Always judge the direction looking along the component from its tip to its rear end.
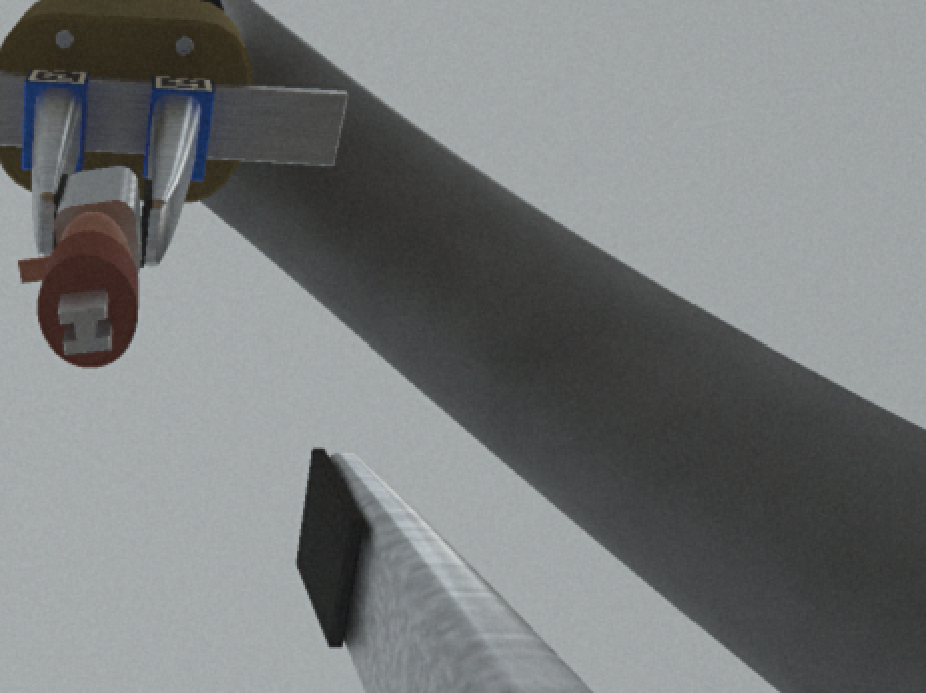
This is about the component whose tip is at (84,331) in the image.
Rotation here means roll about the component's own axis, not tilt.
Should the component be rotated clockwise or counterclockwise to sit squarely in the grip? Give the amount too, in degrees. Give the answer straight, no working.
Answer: Clockwise, 12°

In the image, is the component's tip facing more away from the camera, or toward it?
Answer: Toward
